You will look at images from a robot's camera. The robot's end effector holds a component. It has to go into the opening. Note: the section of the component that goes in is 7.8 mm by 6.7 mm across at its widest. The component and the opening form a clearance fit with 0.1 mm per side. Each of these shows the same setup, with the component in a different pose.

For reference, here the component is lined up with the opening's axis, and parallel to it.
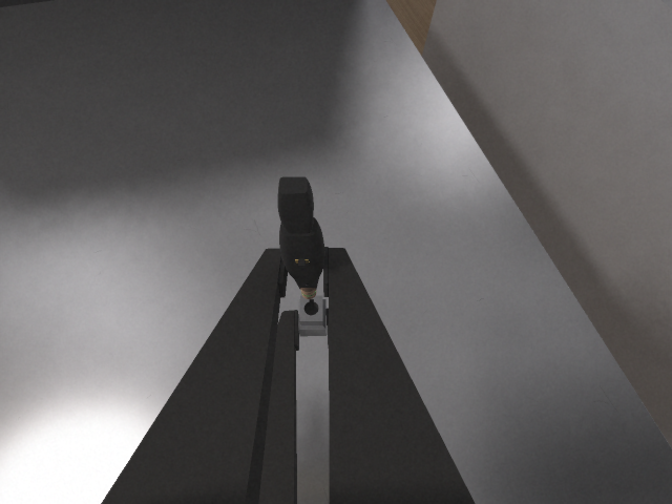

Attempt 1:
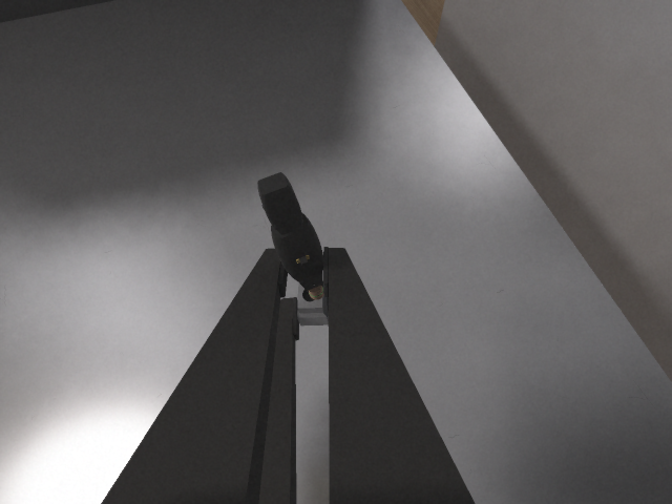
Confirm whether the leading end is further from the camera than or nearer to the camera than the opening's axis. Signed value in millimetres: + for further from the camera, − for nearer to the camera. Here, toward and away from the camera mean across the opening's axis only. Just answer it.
-3.0

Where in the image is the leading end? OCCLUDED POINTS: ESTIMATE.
(317, 293)

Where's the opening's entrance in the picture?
(310, 294)

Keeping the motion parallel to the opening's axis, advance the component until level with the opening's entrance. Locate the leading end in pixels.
(318, 298)

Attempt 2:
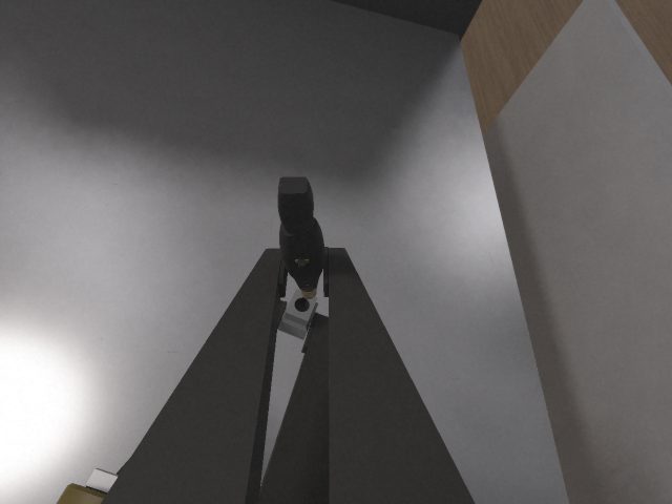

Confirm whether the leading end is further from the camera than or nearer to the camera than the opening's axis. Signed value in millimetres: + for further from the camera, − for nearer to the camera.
0.4

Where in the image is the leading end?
(309, 292)

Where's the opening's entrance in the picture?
(302, 304)

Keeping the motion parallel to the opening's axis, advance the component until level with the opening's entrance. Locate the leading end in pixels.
(304, 304)

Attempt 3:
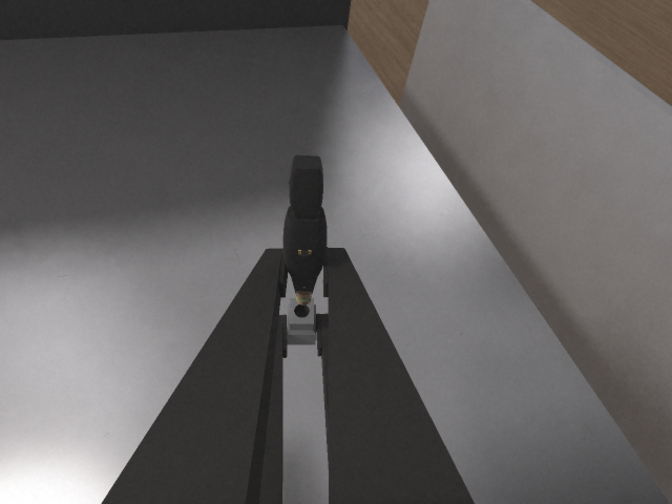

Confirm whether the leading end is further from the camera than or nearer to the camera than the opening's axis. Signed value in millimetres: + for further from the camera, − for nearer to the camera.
-1.5

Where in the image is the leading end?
(303, 298)

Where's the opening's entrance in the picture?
(301, 310)

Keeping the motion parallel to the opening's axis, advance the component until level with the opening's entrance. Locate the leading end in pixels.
(303, 313)

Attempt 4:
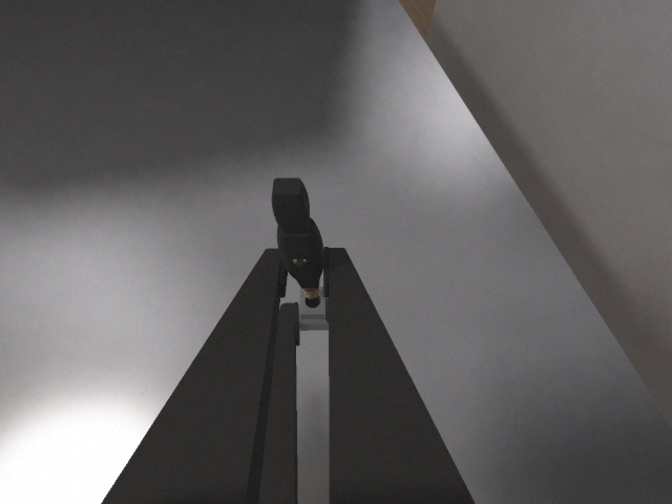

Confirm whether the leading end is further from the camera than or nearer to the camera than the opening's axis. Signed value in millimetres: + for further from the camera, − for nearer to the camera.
1.5

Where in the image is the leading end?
(311, 292)

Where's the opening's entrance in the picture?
(312, 300)

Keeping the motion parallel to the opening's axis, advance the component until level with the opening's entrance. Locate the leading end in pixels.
(312, 297)

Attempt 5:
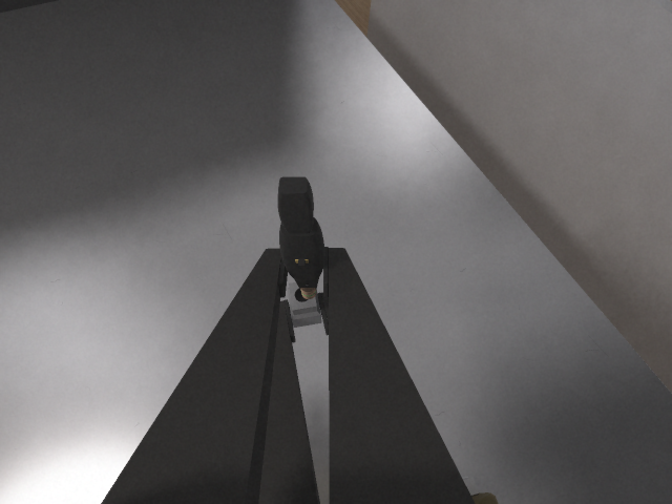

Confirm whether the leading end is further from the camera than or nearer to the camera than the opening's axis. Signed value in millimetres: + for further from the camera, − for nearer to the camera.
-1.7

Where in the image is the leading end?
(309, 292)

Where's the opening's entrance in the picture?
(302, 294)

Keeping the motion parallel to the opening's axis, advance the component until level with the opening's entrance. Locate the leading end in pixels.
(309, 296)

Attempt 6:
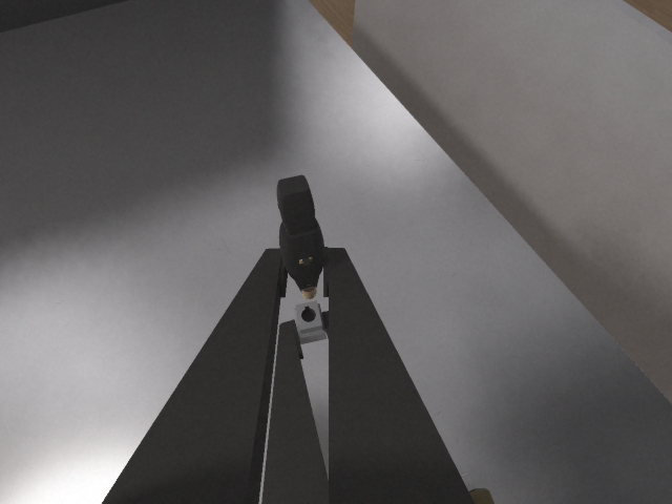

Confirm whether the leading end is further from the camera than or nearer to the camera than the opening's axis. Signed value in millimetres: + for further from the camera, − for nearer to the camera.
1.9

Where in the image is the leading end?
(309, 292)

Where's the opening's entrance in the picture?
(308, 315)

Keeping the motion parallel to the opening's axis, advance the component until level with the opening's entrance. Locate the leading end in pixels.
(311, 310)

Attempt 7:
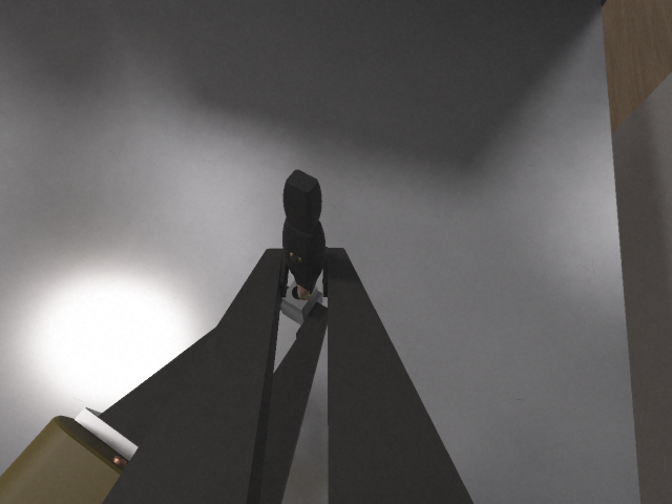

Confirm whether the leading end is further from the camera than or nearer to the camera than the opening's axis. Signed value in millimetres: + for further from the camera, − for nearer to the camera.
-4.2

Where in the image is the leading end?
(305, 293)

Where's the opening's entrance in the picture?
(299, 292)

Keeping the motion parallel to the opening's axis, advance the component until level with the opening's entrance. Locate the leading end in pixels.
(306, 299)
